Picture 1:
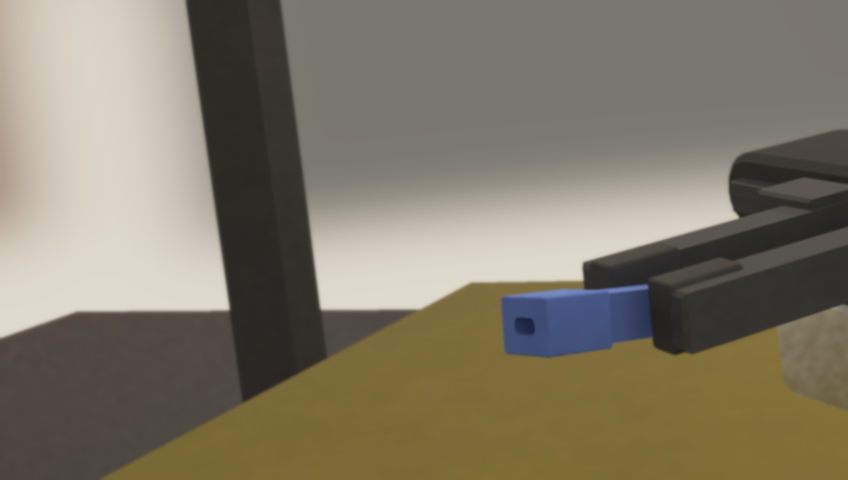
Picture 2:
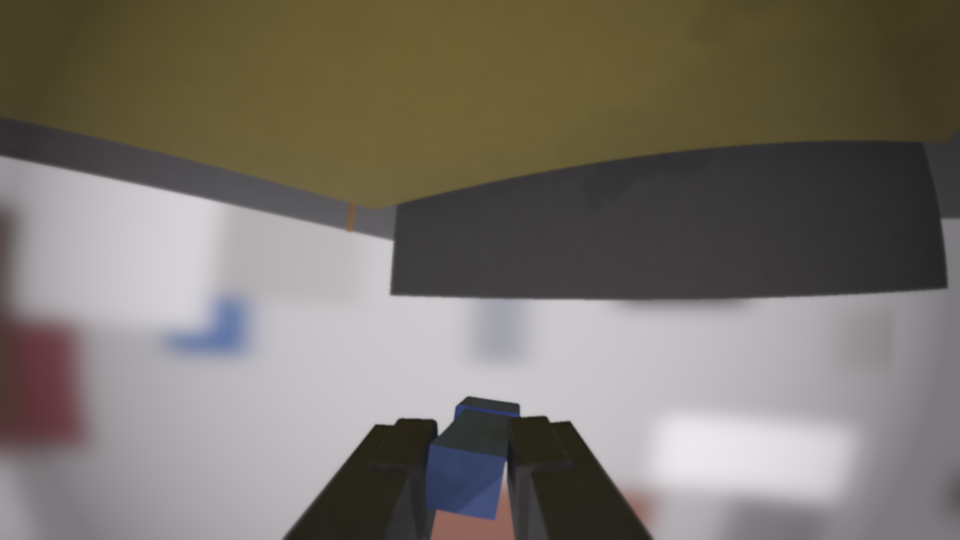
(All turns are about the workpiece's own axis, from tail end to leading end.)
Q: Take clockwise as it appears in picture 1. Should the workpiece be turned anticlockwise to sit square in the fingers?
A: no
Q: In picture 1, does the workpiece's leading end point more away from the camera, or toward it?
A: toward
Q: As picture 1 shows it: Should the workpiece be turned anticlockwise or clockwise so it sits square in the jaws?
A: clockwise
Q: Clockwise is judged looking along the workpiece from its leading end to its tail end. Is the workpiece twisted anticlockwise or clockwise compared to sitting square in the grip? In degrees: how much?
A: anticlockwise, 9.9 degrees
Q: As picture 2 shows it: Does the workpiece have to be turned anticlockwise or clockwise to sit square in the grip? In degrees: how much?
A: anticlockwise, 9.9 degrees
